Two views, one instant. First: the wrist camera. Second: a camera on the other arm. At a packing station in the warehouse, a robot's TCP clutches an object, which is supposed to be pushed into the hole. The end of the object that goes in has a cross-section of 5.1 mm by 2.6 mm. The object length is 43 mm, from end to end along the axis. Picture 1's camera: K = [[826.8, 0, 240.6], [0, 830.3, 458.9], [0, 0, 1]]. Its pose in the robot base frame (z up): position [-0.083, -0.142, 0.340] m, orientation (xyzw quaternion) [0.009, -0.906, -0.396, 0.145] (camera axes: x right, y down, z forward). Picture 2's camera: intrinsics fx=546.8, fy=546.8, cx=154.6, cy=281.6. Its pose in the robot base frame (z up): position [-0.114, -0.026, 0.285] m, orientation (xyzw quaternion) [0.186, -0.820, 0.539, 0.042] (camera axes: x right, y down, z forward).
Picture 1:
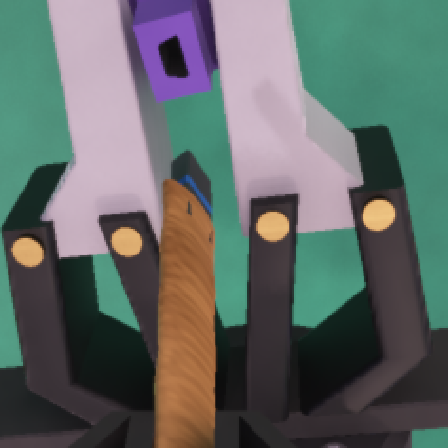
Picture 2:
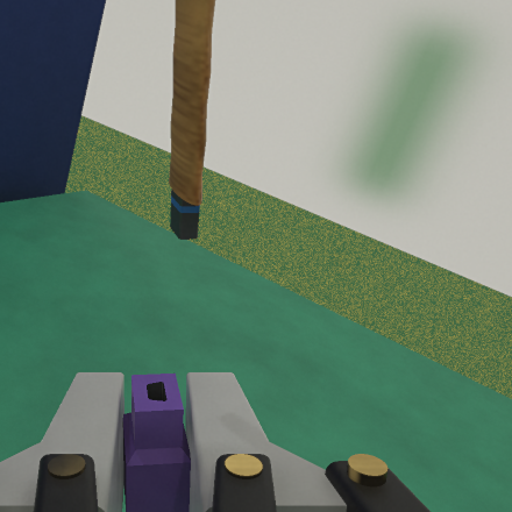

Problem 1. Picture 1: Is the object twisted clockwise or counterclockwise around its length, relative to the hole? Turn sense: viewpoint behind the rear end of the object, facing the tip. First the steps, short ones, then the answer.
Across its tip, its midline runs from x=179, y=175 to x=200, y=165
Matched to the hole, that would run from x=178, y=172 to x=201, y=167
So it's rolled about 14° counterclockwise
=> counterclockwise
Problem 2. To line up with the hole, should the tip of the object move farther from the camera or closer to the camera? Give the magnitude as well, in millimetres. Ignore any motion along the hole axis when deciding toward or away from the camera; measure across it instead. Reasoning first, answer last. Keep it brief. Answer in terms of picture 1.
Picture 1: tip at x=190, y=170, hole at x=172, y=58
Picture 2: tip at x=182, y=232, hole at x=156, y=391
Let g be the gap along the axis, d the offset away from picture 1's camera, and s the offset to the right in picture 1
s ≈ 3.2 mm
In picture 1 it looks 10.2 mm out along the axis: 0.4 g + 0.92 d - 0.03 s = 10.2
In picture 2 it looks 22.2 mm out along the axis: 0.81 g - 0.56 d - 0.15 s = 22.2
Solving: g = 27.5 mm, d = -0.8 mm
=> farther, 0.8 mm
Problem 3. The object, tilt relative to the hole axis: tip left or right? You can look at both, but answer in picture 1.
left
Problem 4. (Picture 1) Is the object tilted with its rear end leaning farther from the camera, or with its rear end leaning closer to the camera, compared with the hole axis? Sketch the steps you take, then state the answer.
Tip at x=190, y=170
30 mm back along its center line: x=186, y=401
If it were straight, that would be at x=175, y=362
The difference has a component of 40.9 px farther from the camera
At about 8.53 px/mm, that's 40.9 / 8.53 = 4.8 mm
Its rear end leans asin(4.8 / 30) = 9° that way, so its tip points closer to the camera
=> farther
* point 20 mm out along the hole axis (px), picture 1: x=163, y=137
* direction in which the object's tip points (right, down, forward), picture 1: [-0.02, -0.85, 0.52]
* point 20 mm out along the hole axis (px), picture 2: x=158, y=279
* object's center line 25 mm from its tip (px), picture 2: x=192, y=42
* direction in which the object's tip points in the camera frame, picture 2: [-0.02, 0.83, 0.56]
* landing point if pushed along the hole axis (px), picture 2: x=176, y=392
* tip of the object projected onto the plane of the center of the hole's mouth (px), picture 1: x=198, y=57
